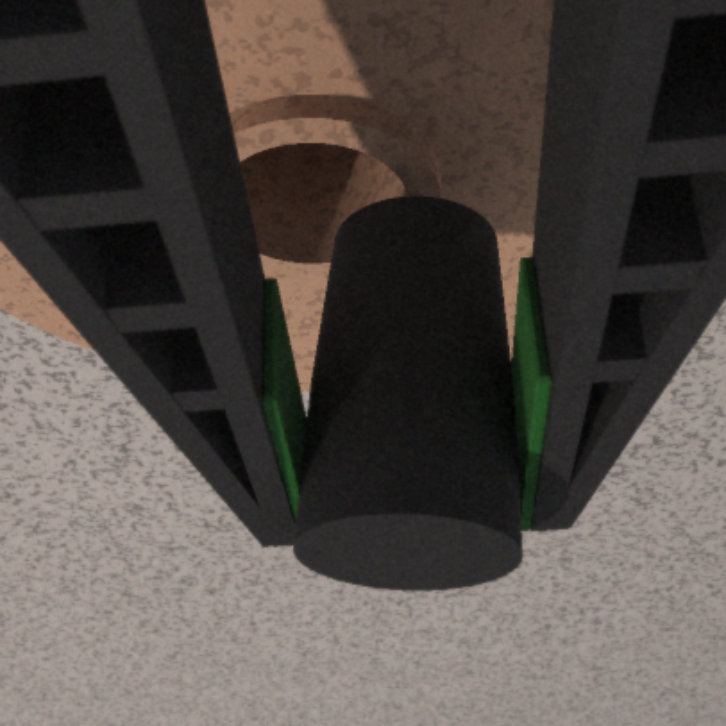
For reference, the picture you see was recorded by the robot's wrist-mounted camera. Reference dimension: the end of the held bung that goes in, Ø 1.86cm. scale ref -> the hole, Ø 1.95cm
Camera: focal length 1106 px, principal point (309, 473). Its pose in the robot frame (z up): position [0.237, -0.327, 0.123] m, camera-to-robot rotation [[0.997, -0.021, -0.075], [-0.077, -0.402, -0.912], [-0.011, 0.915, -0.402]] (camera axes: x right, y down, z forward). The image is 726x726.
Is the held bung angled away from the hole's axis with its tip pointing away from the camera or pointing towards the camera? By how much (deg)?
0°
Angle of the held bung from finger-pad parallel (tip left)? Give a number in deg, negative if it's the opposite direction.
-5
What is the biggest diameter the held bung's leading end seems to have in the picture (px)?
162
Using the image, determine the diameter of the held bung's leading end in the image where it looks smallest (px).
95
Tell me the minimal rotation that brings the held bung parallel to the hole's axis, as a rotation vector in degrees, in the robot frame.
[0, 3, 0]
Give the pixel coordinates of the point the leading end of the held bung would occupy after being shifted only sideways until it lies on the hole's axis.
(310, 251)
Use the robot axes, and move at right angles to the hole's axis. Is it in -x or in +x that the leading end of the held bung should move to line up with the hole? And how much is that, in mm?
10.3 mm -x
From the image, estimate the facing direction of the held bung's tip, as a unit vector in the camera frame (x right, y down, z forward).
[0.06, -0.92, 0.40]
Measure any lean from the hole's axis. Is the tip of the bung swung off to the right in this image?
Yes.
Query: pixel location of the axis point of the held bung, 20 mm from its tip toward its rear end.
(410, 430)
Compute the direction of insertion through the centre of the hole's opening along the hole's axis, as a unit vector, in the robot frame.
[0.00, 0.00, -1.00]
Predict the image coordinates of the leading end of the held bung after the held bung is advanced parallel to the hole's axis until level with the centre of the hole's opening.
(413, 203)
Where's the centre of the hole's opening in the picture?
(311, 208)
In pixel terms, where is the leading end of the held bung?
(415, 247)
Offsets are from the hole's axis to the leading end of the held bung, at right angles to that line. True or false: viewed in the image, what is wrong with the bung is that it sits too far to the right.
True
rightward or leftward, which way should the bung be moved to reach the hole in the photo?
leftward
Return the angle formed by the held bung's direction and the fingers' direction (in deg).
95
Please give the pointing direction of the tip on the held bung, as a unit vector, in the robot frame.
[0.05, 0.00, -1.00]
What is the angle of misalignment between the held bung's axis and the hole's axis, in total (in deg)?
3
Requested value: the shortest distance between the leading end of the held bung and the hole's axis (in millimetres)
10.3
